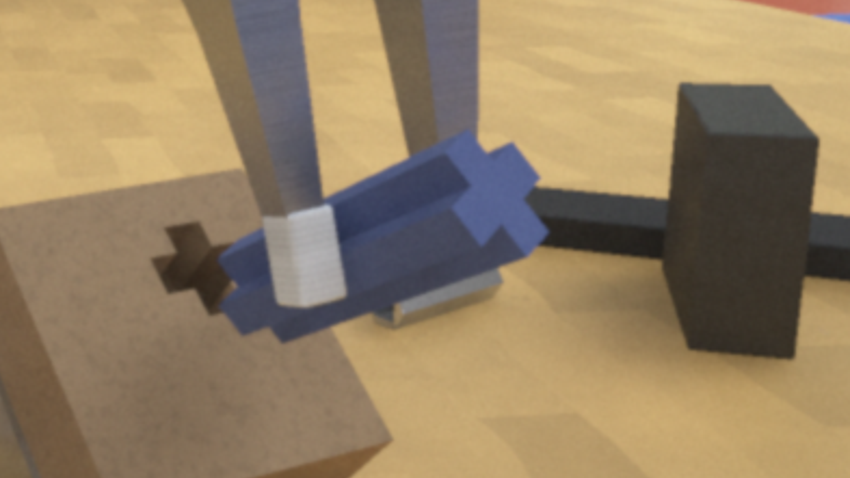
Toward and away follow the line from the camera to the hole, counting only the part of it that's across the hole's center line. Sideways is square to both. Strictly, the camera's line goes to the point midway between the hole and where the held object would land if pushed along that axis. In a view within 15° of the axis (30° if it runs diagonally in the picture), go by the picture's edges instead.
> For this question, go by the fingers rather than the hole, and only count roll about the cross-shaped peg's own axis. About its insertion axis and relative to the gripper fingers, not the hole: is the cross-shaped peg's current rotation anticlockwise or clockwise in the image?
anticlockwise
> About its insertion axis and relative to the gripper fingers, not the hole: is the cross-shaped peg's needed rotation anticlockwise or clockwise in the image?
clockwise
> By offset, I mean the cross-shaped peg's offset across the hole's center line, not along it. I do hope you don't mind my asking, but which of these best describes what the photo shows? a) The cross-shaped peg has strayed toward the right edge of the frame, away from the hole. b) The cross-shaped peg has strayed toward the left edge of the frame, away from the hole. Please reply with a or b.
a
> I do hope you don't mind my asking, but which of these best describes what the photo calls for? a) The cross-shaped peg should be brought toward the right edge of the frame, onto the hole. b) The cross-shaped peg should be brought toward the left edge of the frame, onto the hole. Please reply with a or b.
b
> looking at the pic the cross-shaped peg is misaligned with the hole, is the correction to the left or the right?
to the left
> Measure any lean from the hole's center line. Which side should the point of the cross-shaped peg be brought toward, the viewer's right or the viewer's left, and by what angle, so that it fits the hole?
The viewer's right, 18°
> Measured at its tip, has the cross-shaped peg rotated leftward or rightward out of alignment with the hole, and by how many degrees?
Leftward, 18°
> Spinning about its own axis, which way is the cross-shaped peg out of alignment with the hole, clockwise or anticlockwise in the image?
It's out anticlockwise.
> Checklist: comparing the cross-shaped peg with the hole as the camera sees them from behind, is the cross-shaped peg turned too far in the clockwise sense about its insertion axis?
No
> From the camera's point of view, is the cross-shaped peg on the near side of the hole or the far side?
The near side.
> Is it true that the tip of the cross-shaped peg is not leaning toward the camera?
Yes
